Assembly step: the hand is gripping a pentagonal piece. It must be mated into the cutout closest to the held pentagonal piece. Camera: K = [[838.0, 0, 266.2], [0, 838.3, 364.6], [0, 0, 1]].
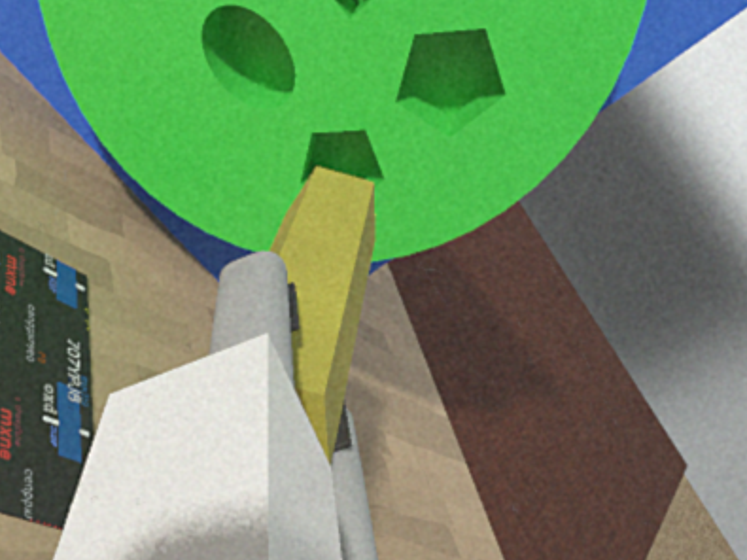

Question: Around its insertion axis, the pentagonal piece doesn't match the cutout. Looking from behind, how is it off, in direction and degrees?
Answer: Clockwise by 19°

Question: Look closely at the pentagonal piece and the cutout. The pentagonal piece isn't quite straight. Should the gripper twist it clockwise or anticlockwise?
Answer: anticlockwise

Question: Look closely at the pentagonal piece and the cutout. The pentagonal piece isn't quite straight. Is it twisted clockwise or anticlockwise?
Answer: clockwise

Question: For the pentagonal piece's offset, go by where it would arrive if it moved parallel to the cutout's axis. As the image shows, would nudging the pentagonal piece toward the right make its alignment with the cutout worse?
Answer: Yes

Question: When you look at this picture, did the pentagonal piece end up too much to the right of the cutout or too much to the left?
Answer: right

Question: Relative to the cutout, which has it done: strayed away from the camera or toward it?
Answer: toward

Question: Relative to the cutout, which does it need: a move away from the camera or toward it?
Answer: away
